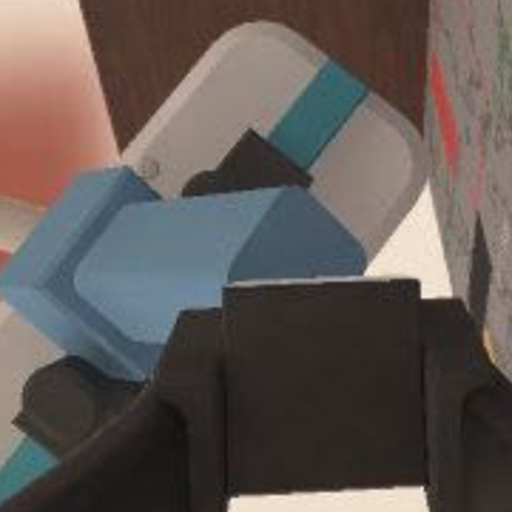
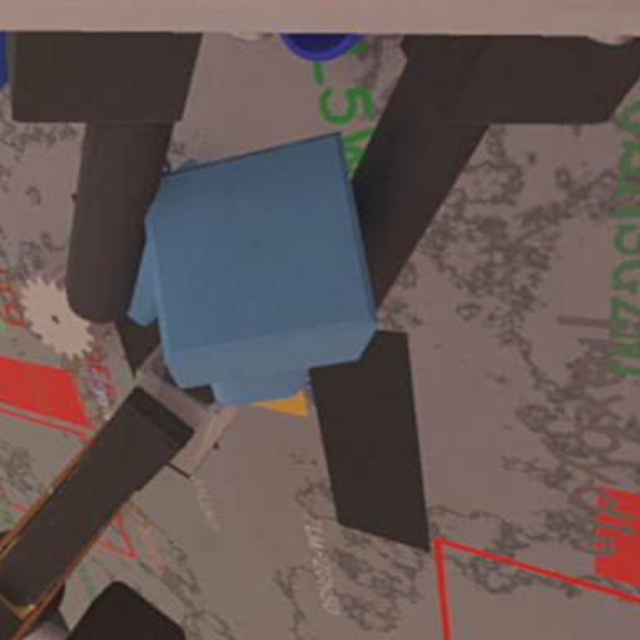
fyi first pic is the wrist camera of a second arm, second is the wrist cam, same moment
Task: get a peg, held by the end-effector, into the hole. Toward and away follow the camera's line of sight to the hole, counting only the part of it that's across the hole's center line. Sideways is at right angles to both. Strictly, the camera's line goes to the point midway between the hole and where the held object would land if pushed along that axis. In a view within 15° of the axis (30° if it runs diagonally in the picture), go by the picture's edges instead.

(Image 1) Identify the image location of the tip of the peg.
(300, 269)

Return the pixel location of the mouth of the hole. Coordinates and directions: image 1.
(323, 363)

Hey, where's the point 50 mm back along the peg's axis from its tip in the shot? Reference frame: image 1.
(143, 271)

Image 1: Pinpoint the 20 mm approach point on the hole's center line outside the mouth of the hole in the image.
(323, 351)

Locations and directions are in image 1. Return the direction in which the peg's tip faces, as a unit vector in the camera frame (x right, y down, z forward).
[0.61, -0.18, -0.77]

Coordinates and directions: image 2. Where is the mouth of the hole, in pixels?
(198, 365)

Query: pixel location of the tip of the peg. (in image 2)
(253, 360)

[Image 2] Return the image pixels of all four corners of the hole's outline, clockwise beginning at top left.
(184, 324), (252, 361), (214, 409), (144, 369)

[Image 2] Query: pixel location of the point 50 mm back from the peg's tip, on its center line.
(252, 299)

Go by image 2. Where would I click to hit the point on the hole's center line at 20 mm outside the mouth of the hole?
(220, 307)

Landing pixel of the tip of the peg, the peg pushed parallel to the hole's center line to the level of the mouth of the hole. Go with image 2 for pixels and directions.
(236, 397)

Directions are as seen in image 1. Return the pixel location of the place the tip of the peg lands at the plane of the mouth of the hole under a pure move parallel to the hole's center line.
(298, 270)

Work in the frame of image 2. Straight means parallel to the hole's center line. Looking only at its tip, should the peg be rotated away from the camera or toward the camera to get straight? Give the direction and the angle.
Toward the camera, 34°

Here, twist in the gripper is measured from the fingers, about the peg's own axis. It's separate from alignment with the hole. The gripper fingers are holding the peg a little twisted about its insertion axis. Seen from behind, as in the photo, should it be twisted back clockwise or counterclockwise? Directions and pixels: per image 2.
Clockwise

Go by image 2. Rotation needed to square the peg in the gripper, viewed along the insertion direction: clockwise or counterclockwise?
Clockwise

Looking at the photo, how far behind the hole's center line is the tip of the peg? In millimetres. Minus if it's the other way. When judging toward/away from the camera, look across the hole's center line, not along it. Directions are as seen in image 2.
-5.4

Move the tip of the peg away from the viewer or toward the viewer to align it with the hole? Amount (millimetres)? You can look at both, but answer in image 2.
Away, 5.4 mm

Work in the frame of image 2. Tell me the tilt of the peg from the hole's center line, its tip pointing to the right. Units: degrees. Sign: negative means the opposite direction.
6

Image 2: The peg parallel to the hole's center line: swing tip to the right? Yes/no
No

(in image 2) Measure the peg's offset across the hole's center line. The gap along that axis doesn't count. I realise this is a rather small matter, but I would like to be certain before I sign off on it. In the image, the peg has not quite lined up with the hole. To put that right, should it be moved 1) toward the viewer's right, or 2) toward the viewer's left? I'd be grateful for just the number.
2

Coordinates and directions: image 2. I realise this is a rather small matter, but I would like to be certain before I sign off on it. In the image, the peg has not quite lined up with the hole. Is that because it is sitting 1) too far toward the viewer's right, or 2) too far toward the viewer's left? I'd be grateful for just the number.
1
